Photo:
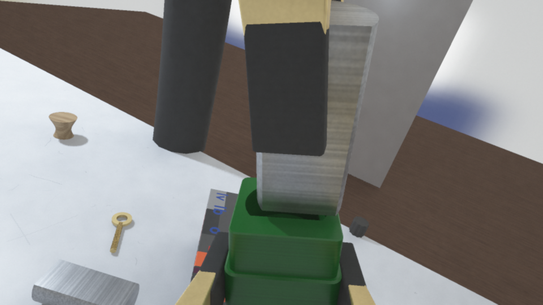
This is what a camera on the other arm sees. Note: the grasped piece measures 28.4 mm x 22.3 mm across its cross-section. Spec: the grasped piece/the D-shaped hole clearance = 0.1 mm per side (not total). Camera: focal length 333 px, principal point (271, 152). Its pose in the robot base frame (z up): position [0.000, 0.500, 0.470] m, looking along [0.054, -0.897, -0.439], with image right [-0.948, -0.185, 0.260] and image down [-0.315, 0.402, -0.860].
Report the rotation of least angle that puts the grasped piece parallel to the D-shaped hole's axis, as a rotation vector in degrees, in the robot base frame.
[12, 1, -3]

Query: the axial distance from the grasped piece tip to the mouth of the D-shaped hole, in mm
4.5 mm

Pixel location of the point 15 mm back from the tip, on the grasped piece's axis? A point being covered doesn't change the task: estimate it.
(302, 160)

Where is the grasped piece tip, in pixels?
(299, 195)

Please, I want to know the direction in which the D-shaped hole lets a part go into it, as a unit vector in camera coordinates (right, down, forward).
[-0.04, 0.91, 0.42]

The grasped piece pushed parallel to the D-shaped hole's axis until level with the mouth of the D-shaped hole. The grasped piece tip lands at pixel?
(298, 206)

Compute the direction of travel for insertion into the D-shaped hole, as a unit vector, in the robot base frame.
[-0.22, 0.00, -0.98]

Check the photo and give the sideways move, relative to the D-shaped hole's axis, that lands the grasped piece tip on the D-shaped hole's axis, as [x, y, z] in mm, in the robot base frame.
[4.0, -0.5, -0.9]

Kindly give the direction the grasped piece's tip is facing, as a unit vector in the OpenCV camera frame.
[-0.02, 0.80, 0.60]

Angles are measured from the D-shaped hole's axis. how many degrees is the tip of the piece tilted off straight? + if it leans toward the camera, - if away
-13°

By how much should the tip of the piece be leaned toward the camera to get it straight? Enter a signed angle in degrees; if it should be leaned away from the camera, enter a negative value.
13°

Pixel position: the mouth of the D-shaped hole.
(286, 204)

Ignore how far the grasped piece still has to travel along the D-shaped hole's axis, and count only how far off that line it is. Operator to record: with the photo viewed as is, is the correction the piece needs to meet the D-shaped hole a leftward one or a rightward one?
Leftward

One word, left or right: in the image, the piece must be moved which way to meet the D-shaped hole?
left
